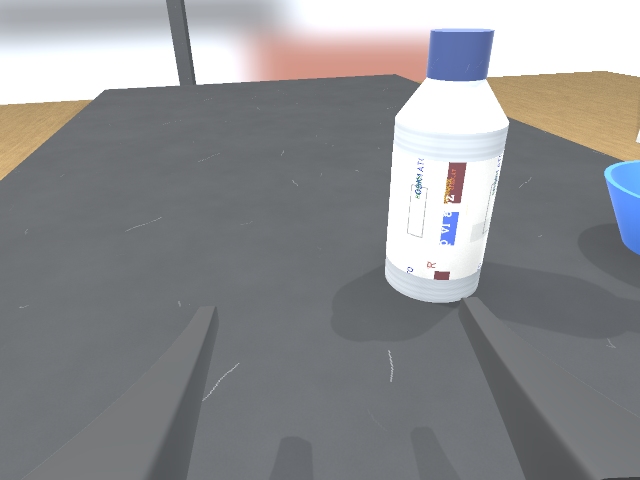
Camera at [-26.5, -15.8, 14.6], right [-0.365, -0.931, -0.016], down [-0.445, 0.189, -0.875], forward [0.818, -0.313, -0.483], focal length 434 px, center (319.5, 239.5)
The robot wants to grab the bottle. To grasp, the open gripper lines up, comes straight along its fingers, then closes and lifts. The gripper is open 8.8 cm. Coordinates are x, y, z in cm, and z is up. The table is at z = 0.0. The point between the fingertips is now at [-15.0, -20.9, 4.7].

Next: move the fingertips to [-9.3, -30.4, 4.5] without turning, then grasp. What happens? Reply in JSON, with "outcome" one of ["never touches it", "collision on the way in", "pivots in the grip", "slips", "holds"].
{"outcome": "holds"}

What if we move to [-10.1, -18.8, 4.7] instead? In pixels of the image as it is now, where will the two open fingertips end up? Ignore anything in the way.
[151, 261] and [352, 254]

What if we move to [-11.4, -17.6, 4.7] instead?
[120, 282] and [337, 275]

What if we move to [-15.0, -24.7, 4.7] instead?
[316, 290] and [540, 283]

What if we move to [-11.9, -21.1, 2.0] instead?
[218, 319] and [412, 313]
